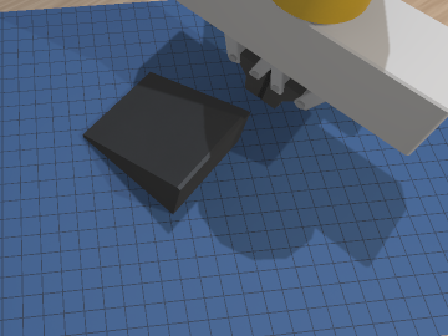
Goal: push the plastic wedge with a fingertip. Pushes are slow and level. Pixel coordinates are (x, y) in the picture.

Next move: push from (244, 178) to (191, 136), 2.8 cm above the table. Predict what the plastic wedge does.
It slides along with almost no turn.
